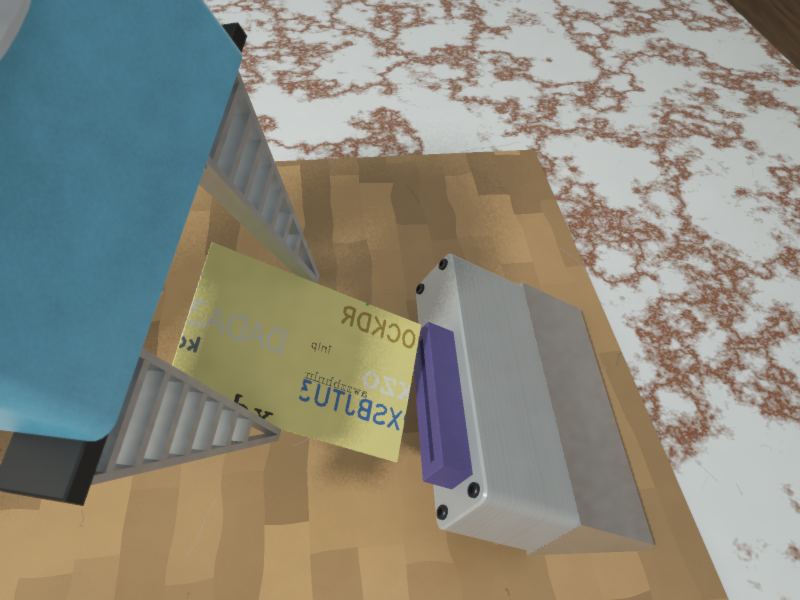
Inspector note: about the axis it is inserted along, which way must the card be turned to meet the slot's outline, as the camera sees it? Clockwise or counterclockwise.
counterclockwise

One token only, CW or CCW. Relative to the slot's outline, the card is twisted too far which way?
CW

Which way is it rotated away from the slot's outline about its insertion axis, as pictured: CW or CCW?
CW

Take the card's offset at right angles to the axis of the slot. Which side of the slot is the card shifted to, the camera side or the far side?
The far side, 1.4 mm.

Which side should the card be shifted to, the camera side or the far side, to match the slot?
The camera side, 1.4 mm.
